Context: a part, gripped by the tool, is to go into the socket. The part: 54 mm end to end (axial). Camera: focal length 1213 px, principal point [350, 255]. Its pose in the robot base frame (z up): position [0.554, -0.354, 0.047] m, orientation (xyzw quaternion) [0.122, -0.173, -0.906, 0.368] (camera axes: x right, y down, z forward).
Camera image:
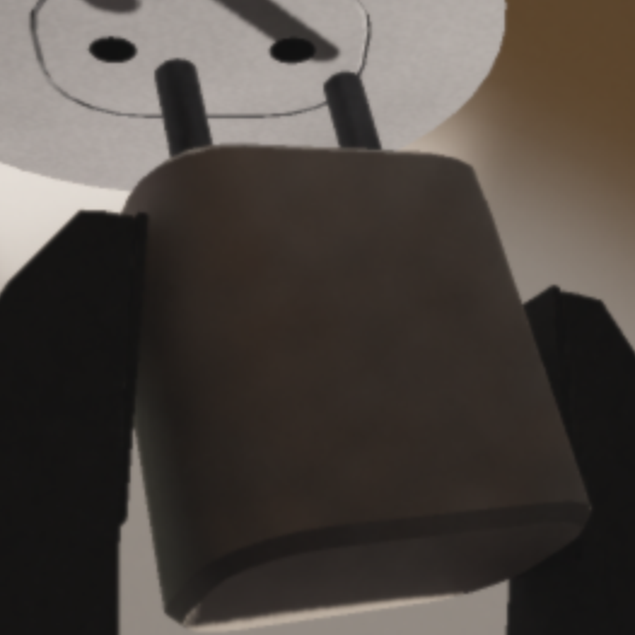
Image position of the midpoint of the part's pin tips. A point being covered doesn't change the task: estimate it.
[260, 75]
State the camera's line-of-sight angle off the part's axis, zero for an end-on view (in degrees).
53 deg
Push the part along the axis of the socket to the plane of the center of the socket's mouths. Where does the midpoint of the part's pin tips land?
[260, 49]
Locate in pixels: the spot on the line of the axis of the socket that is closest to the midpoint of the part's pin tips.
[203, 76]
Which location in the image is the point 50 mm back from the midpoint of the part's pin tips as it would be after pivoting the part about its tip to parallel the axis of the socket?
[275, 554]
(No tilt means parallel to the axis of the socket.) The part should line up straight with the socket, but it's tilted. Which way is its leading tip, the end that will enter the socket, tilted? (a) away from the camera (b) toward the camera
a
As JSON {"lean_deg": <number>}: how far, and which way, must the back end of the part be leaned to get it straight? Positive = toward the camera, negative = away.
{"lean_deg": -6}
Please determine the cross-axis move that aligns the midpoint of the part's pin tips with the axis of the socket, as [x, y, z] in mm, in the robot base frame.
[4.5, 4.0, 0.3]
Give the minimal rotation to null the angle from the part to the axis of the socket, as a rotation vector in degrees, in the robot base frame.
[-4, -4, 10]
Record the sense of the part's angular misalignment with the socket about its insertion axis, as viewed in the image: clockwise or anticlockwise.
clockwise
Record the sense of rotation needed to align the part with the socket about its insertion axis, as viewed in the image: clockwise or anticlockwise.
anticlockwise
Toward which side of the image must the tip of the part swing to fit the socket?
Right
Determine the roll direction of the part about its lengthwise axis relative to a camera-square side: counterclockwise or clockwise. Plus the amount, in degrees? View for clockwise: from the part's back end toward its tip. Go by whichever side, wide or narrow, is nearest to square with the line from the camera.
Clockwise, 28 deg
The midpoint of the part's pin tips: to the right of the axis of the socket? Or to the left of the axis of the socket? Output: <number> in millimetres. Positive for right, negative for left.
6
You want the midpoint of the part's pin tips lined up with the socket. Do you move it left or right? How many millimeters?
Left, 6 mm
